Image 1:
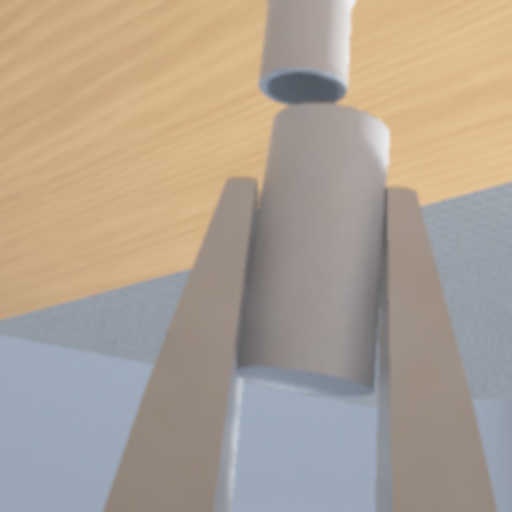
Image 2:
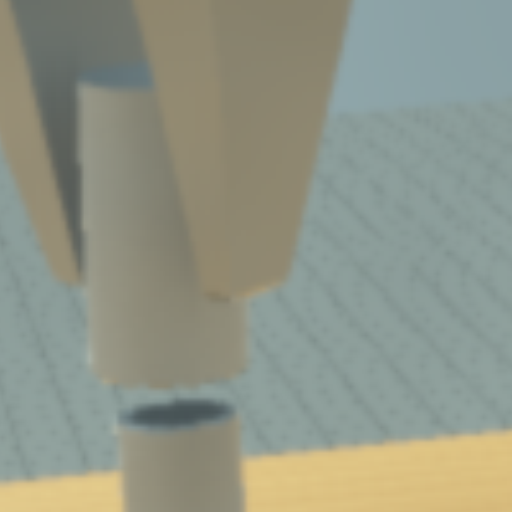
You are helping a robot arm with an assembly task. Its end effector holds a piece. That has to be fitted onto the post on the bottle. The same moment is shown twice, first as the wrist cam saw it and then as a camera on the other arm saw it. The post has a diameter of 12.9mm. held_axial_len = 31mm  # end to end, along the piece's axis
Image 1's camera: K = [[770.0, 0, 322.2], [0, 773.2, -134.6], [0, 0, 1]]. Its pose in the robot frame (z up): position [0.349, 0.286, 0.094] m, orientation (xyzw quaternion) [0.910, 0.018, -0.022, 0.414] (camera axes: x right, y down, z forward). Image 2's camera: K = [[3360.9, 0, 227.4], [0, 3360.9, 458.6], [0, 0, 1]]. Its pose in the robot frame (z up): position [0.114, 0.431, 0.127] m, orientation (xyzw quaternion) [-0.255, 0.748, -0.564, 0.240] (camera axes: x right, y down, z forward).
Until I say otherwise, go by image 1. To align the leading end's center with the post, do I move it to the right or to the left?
Left
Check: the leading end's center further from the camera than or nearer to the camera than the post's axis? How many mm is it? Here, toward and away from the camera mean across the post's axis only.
3.9 mm further
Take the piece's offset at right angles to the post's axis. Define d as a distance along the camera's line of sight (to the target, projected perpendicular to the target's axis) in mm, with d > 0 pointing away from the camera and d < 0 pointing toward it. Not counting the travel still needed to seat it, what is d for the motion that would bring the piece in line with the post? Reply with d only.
-3.9
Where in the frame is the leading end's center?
(330, 127)
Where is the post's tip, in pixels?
(302, 89)
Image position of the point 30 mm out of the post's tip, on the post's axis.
(284, 328)
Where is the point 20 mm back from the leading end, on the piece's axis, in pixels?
(314, 279)
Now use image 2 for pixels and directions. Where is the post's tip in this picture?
(177, 414)
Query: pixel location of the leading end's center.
(169, 367)
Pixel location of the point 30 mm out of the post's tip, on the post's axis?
(154, 128)
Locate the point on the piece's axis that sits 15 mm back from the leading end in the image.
(164, 228)
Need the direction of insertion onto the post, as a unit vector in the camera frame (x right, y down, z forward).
[0.07, 0.97, 0.25]
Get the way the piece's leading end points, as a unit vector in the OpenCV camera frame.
[0.03, 0.96, 0.28]
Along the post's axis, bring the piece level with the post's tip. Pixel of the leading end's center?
(171, 401)
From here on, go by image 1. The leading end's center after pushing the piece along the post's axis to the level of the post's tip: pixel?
(332, 103)
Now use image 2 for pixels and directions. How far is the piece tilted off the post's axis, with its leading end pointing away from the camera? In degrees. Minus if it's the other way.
2
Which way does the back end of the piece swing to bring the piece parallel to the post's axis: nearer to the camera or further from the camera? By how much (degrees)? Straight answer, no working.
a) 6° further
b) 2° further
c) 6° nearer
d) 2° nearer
b
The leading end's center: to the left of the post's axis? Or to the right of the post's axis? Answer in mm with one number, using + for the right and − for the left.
-0.5
